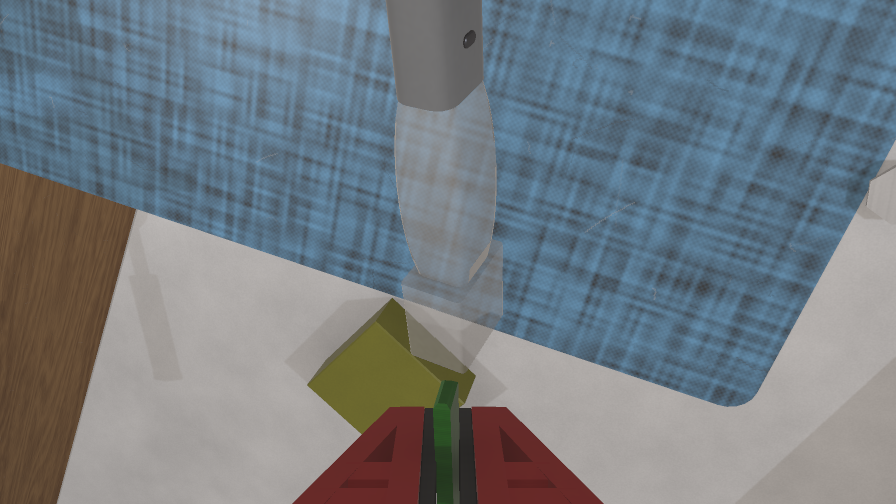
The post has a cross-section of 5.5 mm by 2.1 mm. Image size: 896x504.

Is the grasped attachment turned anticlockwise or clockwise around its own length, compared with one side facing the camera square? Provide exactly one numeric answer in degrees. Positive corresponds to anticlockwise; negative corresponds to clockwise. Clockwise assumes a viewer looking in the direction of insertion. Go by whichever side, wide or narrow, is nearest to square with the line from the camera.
-30
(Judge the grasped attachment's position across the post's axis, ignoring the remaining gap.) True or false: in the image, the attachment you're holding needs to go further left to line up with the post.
True
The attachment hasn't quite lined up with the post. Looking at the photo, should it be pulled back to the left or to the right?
It should be pulled back to the left.
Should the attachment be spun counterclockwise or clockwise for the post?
Counterclockwise
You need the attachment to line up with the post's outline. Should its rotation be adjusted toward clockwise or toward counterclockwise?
It should be adjusted toward counterclockwise.
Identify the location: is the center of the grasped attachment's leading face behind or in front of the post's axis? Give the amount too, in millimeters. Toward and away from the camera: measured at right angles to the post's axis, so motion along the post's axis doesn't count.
Behind, 2.2 mm
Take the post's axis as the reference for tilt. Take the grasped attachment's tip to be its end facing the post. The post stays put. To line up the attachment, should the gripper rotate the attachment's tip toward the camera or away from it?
Rotate the tip 15° toward the camera.
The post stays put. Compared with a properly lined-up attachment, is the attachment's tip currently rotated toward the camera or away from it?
The tip is rotated 15° away from the camera.
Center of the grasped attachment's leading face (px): (458, 334)
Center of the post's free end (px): (445, 391)
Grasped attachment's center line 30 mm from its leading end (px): (442, 107)
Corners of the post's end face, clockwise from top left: (444, 380), (453, 380), (446, 403), (437, 403)
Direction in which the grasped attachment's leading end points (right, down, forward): [0.06, 0.76, 0.65]
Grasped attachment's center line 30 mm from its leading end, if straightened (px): (451, 78)
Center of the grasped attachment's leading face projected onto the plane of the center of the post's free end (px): (459, 380)
